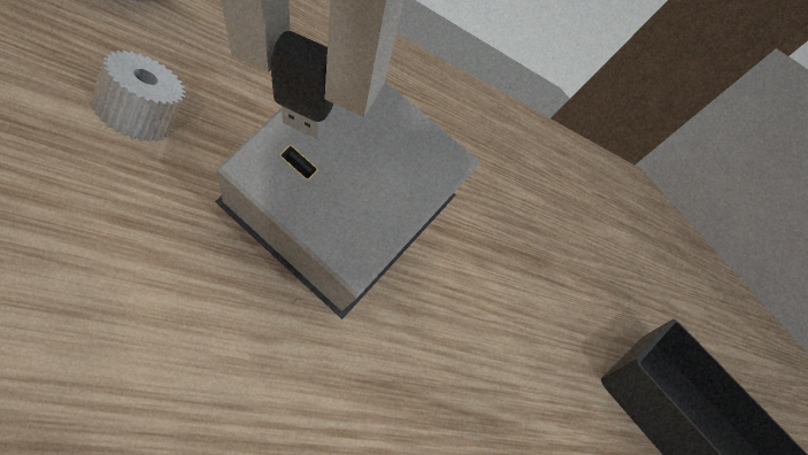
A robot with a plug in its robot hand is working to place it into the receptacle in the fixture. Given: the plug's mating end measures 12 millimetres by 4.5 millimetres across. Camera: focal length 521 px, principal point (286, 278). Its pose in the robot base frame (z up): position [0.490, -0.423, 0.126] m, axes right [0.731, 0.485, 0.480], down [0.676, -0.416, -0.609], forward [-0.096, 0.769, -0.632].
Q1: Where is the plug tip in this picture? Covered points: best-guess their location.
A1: (303, 125)
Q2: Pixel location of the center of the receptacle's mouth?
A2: (298, 162)
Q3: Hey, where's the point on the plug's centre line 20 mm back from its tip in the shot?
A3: (303, 83)
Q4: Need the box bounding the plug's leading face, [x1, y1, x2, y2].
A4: [282, 111, 324, 140]
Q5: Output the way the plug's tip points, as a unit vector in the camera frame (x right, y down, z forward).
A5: [0.04, 0.26, 0.96]
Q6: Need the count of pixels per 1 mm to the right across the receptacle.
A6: 3.0
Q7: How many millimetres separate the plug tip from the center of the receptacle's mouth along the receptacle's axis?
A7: 21.6 mm
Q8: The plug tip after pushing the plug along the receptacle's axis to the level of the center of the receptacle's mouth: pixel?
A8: (298, 156)
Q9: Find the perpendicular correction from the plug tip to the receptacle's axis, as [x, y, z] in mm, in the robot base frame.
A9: [1.7, -1.1, -0.9]
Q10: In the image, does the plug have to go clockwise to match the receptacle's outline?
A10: Yes.
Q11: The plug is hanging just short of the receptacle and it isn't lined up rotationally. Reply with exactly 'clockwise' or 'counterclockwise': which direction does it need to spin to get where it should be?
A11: clockwise
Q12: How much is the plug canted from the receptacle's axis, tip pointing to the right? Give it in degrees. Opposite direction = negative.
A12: 6
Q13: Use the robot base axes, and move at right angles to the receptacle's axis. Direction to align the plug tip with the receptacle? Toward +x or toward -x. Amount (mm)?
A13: 1.7 mm +x
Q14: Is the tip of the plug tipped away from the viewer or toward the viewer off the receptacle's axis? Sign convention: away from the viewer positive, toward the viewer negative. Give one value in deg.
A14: -3
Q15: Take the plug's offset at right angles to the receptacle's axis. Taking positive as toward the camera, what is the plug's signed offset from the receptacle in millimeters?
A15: -2.1 mm
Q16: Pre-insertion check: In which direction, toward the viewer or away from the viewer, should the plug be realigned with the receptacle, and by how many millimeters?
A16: Toward the viewer, 2.1 mm
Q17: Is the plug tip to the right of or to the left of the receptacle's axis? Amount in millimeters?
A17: 0.6 mm left
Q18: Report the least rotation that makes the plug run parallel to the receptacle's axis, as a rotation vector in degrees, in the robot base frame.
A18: [0, 5, 4]
